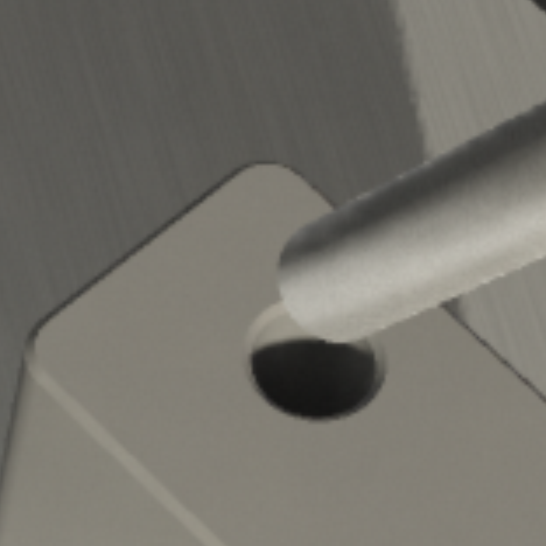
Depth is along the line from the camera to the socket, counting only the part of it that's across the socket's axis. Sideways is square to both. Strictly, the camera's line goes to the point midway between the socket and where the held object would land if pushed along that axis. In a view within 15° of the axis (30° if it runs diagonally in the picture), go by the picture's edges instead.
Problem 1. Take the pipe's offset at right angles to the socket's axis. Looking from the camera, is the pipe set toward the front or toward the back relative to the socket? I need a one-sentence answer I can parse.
It is set toward the front.
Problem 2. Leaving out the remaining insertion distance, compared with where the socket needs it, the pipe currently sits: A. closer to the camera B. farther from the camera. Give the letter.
A
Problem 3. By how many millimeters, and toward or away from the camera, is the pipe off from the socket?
3.6 mm toward the camera.
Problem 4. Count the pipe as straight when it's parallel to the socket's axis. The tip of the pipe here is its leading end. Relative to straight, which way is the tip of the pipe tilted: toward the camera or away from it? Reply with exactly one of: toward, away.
away
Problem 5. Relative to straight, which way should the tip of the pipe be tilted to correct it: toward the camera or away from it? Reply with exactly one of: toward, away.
toward
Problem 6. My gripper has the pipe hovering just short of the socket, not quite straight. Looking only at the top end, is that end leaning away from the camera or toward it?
Toward the camera.
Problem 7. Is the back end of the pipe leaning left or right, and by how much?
Right, 21.8°
